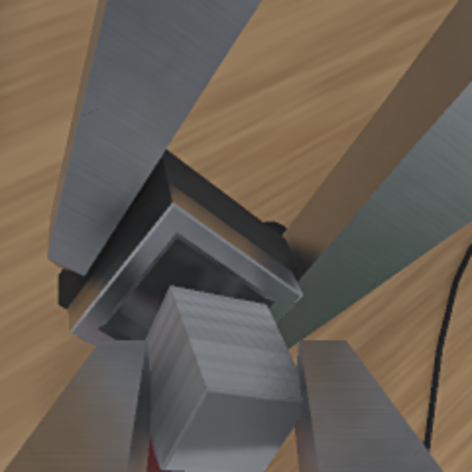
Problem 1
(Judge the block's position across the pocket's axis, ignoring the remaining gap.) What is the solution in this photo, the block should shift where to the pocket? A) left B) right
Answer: A
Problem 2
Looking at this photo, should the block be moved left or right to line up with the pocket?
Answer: It should be moved left.
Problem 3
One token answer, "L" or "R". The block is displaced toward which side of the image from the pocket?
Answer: R
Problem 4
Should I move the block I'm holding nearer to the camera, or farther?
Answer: I should move it nearer.
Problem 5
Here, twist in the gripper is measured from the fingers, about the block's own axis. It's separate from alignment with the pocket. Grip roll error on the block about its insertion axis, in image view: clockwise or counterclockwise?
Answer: clockwise
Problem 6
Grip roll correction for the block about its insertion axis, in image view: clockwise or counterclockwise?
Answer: counterclockwise
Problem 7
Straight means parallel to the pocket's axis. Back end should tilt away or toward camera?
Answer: toward
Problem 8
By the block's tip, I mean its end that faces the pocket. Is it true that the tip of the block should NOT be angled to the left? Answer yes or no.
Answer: yes
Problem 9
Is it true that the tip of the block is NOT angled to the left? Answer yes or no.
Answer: no
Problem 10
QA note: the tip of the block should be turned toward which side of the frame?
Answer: Right
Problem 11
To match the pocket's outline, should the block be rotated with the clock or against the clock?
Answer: with
